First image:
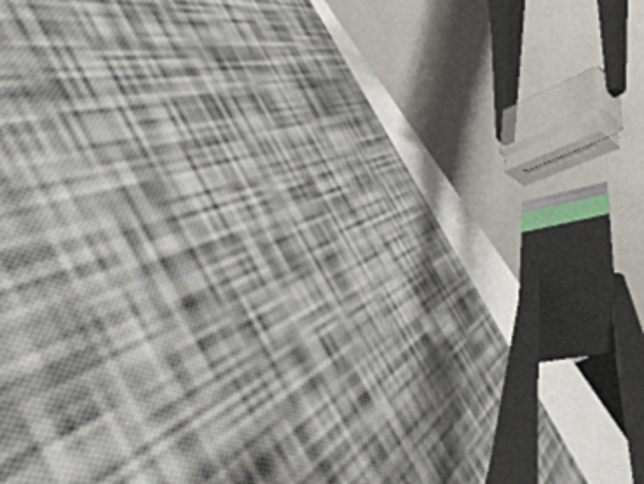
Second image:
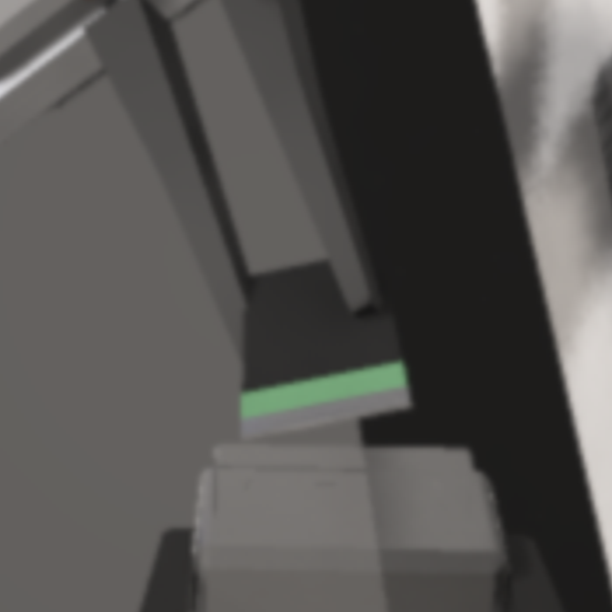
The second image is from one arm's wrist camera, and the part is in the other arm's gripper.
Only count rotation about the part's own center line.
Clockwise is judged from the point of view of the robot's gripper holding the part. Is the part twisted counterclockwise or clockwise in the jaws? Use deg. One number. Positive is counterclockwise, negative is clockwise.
23
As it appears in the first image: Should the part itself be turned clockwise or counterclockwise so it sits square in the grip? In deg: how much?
clockwise, 23°
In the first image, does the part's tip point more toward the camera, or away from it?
away
